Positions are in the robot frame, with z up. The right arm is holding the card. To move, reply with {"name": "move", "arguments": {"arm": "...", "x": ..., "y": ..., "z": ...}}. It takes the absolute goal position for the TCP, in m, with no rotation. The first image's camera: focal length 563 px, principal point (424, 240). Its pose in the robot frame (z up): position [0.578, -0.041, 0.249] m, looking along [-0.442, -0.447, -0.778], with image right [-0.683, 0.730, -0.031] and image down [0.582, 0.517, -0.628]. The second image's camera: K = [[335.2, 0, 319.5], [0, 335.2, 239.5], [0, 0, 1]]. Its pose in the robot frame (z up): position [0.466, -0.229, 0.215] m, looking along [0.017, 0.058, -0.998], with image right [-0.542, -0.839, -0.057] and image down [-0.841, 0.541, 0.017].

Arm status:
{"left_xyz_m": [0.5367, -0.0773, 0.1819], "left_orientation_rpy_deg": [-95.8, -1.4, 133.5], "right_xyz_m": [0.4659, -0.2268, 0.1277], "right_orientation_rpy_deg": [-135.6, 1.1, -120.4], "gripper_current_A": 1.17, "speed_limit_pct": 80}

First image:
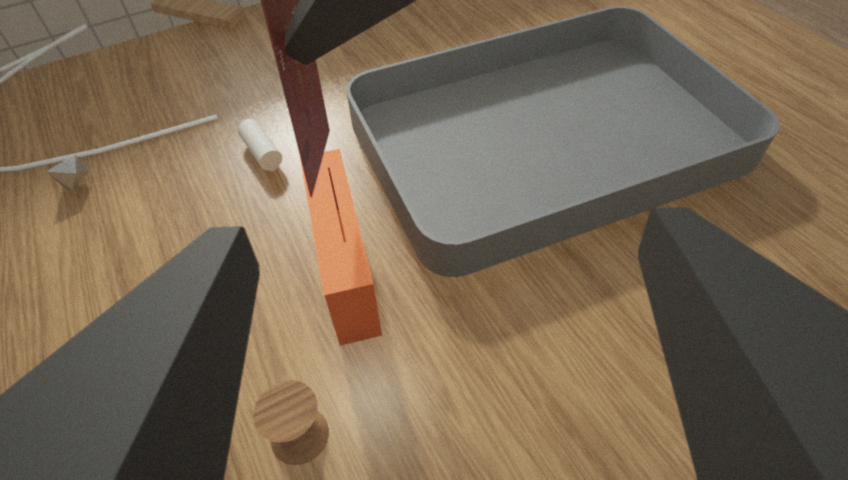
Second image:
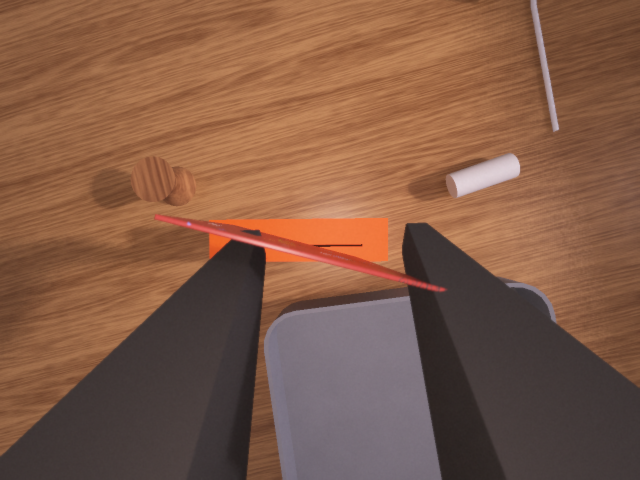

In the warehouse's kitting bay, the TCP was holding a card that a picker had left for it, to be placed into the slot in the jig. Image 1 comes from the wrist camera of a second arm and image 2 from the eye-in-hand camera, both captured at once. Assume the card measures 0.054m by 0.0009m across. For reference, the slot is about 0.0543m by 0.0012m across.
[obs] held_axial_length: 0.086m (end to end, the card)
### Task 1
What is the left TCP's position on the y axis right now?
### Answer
-0.0773 m

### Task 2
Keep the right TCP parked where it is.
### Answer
{"name": "move", "arguments": {"arm": "right", "x": 0.4659, "y": -0.2268, "z": 0.1277}}
